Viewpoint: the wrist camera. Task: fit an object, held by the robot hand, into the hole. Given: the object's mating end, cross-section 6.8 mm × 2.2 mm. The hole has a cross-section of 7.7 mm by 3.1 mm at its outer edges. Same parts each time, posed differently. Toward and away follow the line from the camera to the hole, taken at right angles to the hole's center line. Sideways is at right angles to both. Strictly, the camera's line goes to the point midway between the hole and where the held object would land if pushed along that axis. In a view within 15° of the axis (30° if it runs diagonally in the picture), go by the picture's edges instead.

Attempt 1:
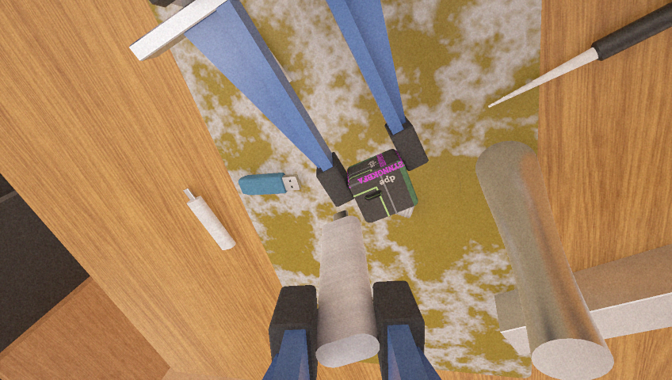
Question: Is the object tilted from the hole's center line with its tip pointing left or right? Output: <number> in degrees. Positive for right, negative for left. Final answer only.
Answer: 0.0
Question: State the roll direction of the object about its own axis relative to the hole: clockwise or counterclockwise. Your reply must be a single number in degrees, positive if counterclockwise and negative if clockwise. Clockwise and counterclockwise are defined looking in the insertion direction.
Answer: -2.0
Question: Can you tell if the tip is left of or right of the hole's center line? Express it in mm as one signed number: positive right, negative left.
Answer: -15
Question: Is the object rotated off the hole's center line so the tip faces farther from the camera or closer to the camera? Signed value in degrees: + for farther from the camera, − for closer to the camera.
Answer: 0.0
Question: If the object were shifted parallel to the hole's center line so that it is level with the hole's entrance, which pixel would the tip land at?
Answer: (340, 212)
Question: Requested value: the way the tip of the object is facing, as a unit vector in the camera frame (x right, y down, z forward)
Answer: [-0.01, -0.42, 0.91]

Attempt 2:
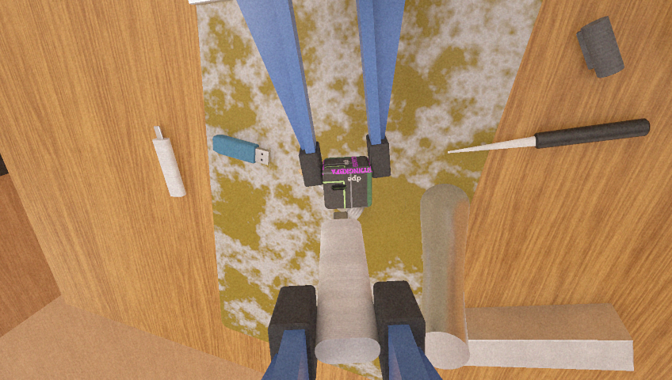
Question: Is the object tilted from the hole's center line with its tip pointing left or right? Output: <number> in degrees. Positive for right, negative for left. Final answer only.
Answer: 0.0
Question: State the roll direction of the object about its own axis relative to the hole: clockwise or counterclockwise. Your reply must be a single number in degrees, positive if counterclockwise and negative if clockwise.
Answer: 0.0
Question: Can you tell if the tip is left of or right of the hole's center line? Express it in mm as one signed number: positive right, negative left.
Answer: 0
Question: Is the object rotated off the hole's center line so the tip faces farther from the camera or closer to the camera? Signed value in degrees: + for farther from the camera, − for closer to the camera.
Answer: 0.0
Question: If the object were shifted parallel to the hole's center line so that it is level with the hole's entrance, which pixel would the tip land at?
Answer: (339, 187)
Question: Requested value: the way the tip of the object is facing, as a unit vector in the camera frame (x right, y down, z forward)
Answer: [-0.01, -0.42, 0.91]

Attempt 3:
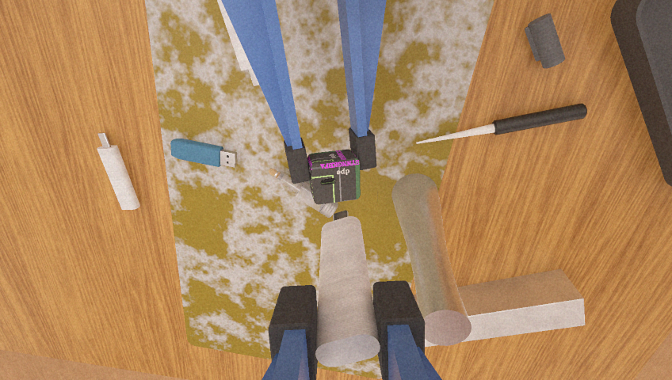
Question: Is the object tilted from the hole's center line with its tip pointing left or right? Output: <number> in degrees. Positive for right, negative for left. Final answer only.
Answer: 9.9
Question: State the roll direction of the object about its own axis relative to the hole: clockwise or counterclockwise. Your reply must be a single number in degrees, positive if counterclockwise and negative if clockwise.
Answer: 16.0
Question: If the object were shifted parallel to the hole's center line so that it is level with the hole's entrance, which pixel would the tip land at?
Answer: (328, 187)
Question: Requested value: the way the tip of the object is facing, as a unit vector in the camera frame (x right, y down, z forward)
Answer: [-0.01, -0.42, 0.91]

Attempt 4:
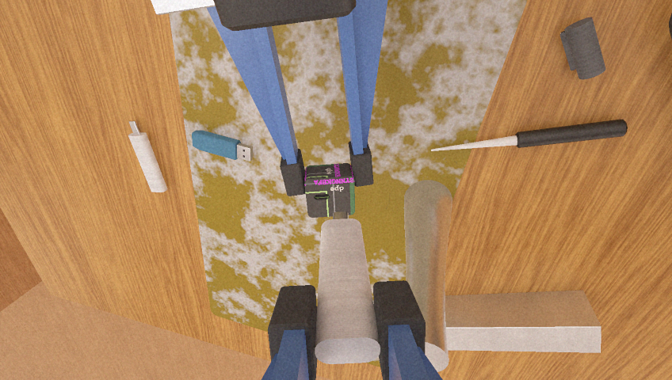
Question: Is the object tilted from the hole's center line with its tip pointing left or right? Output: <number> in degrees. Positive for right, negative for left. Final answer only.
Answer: 2.2
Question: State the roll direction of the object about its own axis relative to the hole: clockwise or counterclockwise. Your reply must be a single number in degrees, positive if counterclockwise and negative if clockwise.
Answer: 0.0
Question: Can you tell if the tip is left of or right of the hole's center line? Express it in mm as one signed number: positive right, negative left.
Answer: 8
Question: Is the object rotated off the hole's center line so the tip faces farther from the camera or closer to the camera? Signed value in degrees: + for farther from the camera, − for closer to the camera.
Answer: 4.7
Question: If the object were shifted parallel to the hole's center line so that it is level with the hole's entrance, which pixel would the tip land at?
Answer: (337, 186)
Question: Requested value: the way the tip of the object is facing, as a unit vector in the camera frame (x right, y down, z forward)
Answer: [-0.01, -0.42, 0.91]

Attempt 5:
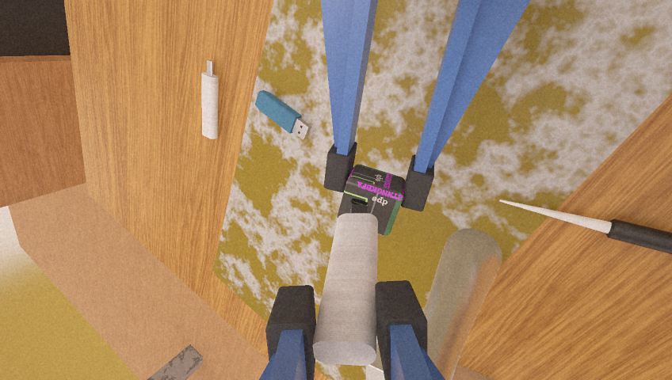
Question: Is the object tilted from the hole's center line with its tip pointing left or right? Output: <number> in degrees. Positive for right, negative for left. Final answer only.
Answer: -7.2
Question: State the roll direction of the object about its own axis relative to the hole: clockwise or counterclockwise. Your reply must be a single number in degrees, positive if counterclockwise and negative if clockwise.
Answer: 17.2
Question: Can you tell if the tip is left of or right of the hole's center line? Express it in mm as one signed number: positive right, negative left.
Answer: 0
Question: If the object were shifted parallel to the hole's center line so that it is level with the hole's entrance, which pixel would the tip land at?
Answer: (360, 203)
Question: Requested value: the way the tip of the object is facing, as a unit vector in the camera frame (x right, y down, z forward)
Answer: [0.12, -0.48, 0.87]

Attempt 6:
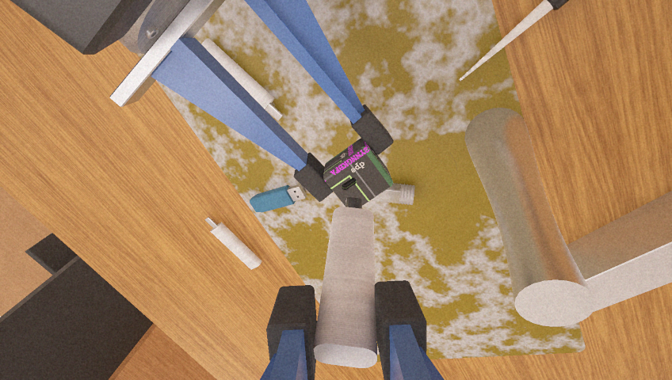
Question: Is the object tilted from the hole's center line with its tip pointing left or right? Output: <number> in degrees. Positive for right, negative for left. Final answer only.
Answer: 4.9
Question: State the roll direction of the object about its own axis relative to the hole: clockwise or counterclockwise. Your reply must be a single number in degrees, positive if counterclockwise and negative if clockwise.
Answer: -42.3
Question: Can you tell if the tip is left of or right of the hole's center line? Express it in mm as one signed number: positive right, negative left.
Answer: 2
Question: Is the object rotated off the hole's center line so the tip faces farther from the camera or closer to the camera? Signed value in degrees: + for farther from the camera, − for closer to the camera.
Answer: -9.5
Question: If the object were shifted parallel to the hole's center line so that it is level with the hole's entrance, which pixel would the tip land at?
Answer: (353, 188)
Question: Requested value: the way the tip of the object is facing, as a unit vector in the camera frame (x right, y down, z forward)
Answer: [0.08, -0.54, 0.84]

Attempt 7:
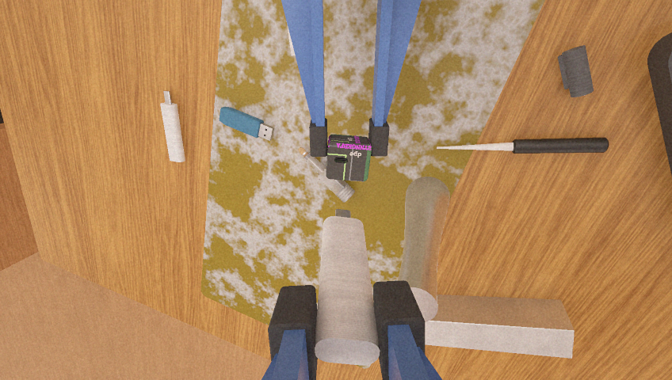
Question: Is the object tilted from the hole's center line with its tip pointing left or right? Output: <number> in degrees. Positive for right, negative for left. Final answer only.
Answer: 1.0
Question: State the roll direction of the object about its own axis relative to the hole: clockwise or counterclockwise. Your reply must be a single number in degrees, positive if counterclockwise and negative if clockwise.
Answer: -2.9
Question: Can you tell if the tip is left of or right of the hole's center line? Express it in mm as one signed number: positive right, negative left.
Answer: -1
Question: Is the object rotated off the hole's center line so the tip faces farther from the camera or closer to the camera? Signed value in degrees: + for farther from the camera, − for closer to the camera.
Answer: -1.1
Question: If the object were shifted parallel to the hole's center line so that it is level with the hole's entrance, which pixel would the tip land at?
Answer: (339, 166)
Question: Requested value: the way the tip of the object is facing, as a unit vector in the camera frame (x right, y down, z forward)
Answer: [0.00, -0.44, 0.90]

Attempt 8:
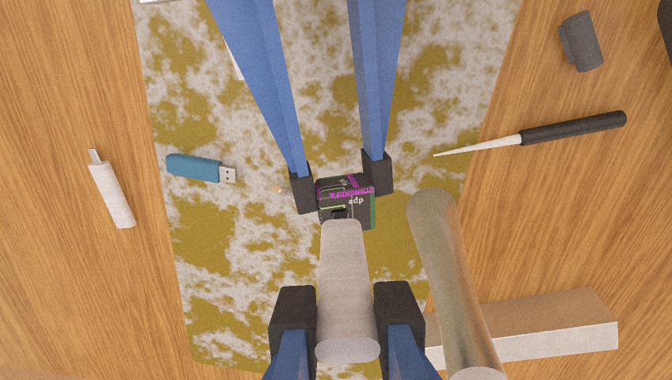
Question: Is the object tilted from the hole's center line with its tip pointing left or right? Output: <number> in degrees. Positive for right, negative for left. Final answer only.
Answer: 9.4
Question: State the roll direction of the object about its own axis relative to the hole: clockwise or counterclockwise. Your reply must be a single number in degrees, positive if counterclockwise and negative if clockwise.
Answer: -1.3
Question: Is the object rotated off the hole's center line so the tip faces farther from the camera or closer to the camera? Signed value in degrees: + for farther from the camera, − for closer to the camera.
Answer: 4.2
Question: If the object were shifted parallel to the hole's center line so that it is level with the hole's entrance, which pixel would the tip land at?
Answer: (338, 210)
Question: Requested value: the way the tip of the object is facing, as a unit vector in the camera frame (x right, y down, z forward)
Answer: [-0.01, -0.42, 0.91]
